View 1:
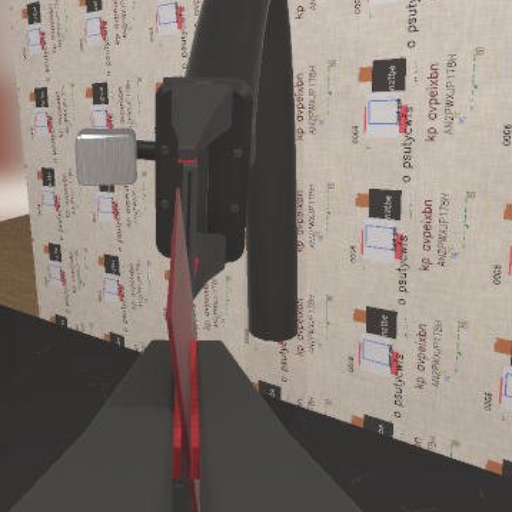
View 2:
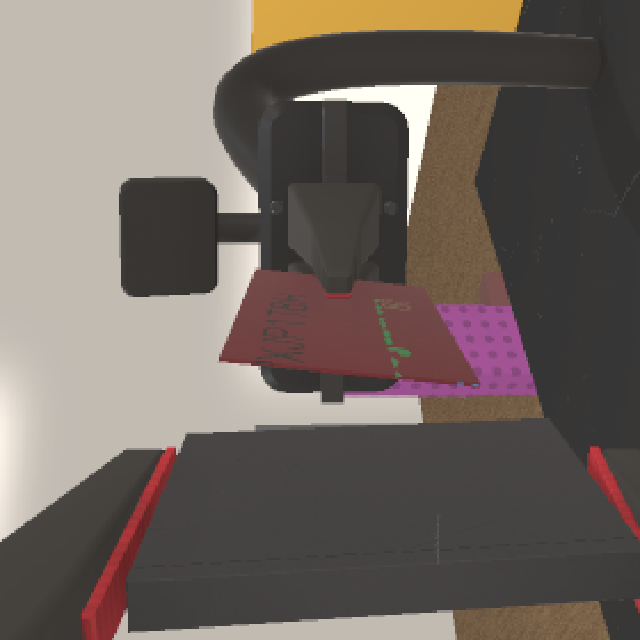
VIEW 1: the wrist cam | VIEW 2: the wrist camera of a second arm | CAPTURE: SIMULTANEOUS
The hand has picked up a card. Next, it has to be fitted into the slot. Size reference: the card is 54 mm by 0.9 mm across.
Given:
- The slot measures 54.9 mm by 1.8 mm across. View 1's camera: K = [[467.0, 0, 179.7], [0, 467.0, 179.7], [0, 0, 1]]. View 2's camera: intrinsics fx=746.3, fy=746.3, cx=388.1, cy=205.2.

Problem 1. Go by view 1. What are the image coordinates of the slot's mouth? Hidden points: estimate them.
(188, 235)
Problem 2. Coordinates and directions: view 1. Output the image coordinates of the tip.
(186, 260)
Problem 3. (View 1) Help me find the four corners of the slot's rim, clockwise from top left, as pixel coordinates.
(188, 173), (192, 173), (189, 294), (184, 294)
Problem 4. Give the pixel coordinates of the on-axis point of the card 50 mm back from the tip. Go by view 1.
(187, 339)
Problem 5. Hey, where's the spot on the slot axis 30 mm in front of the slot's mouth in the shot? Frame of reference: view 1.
(189, 264)
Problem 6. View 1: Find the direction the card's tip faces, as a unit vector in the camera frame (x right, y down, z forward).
[0.01, -0.23, 0.97]
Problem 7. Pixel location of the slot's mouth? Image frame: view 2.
(371, 443)
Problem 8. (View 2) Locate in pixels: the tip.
(352, 373)
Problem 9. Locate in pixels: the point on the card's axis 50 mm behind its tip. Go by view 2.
(344, 309)
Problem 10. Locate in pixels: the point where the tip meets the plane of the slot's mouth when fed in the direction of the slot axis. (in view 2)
(360, 439)
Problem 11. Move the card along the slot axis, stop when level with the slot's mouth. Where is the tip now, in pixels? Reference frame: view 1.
(186, 231)
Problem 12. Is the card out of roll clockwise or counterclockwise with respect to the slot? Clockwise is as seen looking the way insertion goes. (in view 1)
Counterclockwise
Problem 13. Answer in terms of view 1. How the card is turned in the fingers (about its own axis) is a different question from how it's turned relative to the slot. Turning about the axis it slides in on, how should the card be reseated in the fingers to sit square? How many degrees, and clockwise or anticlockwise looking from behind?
7 degrees clockwise
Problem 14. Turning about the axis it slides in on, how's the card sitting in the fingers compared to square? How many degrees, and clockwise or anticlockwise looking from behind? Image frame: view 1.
7 degrees anticlockwise
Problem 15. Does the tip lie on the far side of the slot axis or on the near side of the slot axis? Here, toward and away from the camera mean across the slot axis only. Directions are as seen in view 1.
Near side
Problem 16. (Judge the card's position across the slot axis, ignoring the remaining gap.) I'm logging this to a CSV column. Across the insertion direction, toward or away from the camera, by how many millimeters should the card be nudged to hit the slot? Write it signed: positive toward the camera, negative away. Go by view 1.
-1.9
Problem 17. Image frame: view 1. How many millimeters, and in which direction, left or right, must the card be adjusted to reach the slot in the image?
0.8 mm, right
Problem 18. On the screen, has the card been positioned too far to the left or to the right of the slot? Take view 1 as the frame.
It has been positioned too far to the left.
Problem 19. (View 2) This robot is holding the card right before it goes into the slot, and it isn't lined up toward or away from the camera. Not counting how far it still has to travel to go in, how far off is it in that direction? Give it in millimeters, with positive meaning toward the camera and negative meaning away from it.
+1.1 mm
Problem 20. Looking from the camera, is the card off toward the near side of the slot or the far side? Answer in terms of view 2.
Near side
